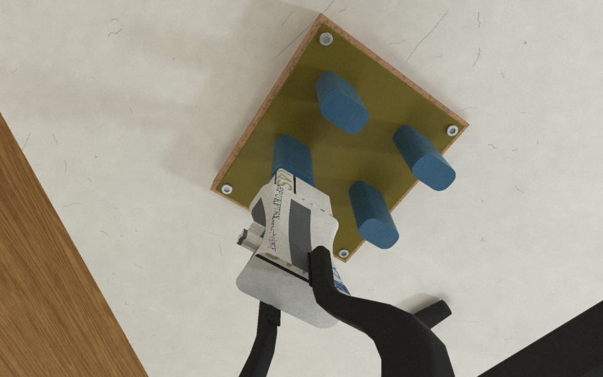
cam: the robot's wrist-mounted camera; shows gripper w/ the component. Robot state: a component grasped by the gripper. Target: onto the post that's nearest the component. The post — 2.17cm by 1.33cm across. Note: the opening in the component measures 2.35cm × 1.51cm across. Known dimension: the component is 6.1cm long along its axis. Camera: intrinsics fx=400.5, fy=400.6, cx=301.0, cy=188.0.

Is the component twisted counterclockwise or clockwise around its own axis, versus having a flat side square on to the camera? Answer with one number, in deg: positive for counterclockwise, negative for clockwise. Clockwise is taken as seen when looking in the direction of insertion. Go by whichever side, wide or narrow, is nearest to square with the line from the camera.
-34
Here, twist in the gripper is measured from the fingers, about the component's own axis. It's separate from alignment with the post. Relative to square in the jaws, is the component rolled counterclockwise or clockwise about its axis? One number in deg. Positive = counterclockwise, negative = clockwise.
+9
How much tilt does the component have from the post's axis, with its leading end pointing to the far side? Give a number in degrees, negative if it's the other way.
0
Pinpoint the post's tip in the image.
[292, 183]
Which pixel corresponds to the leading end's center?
[294, 197]
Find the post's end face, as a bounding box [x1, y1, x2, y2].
[270, 165, 314, 201]
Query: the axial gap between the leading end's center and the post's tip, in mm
14.0 mm
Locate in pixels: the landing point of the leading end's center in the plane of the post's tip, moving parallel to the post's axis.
[294, 183]
